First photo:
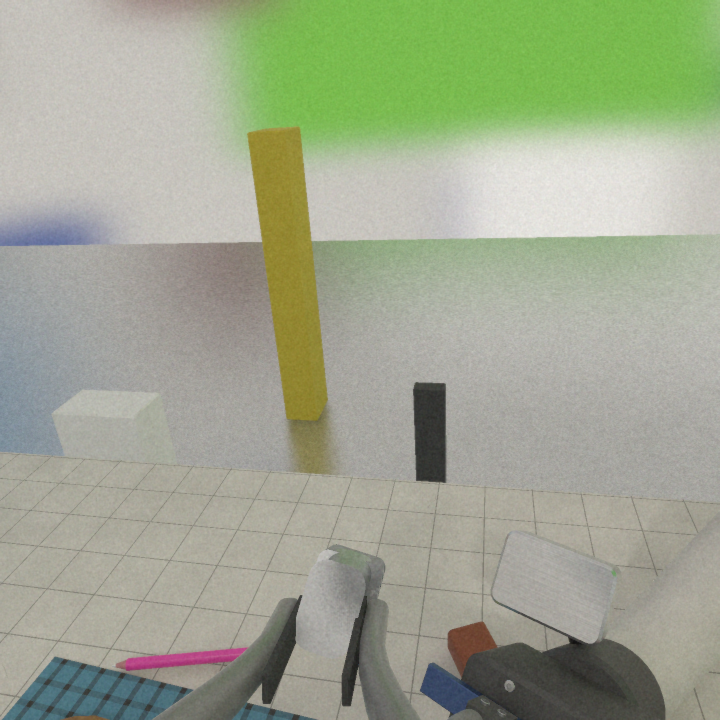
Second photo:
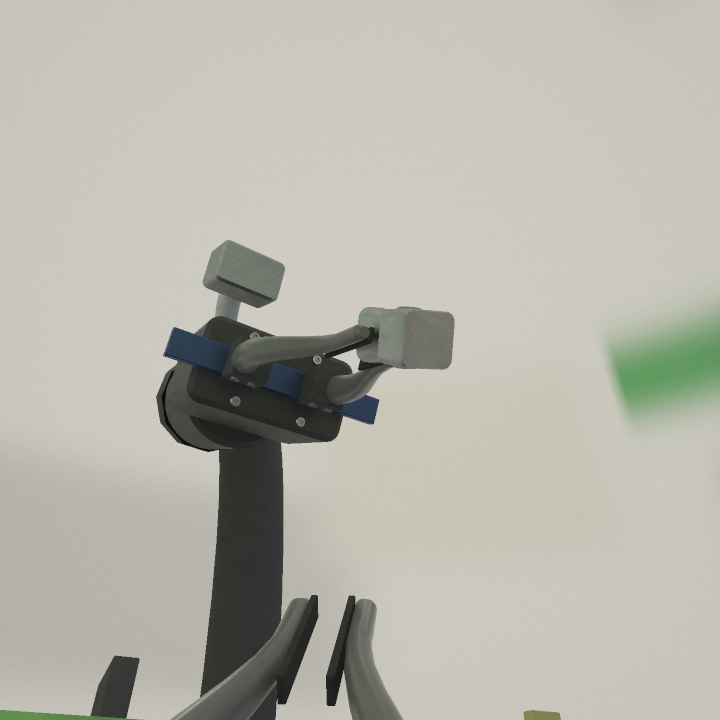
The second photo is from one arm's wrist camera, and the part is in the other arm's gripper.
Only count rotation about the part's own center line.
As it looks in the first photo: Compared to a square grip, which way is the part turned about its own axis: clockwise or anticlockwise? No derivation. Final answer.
Clockwise
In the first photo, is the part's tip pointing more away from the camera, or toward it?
Away
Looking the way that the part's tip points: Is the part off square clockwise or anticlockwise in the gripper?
Clockwise
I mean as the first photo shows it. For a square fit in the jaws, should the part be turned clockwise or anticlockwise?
Anticlockwise
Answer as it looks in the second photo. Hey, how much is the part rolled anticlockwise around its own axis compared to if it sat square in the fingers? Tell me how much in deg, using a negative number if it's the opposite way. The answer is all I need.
17
